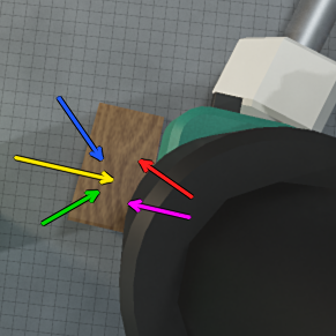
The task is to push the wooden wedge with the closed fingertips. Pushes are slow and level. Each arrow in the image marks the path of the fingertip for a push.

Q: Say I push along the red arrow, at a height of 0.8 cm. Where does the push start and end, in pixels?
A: From (191, 196) to (141, 161)

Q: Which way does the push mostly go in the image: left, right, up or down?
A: left

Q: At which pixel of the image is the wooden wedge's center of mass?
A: (115, 180)

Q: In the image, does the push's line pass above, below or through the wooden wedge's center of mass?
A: Above it

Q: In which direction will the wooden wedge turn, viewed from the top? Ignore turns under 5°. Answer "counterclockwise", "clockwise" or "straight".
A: counterclockwise
